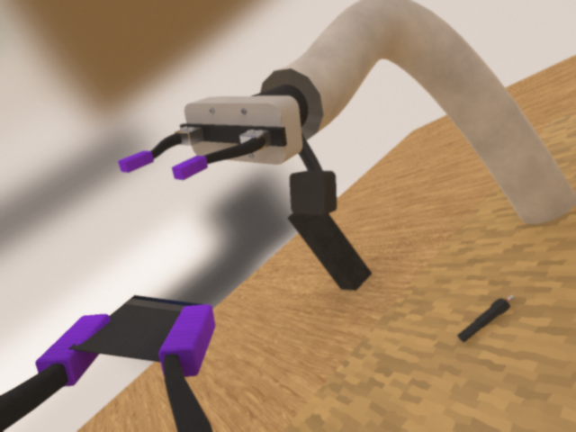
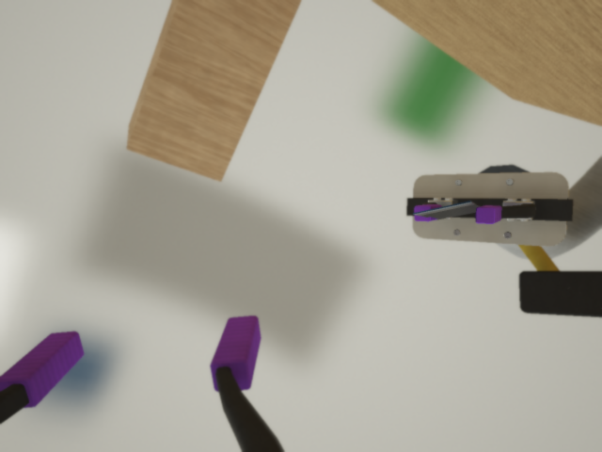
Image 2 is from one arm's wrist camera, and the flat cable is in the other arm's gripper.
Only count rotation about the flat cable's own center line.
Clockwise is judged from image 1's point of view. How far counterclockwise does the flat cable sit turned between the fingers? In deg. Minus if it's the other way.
-14

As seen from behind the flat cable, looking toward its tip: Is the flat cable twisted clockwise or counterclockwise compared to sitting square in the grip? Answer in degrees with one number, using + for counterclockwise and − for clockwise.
-14

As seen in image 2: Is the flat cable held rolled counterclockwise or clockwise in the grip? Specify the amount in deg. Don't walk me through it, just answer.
14 degrees counterclockwise

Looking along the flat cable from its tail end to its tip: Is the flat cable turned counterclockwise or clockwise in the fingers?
clockwise

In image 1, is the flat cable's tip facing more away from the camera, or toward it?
away
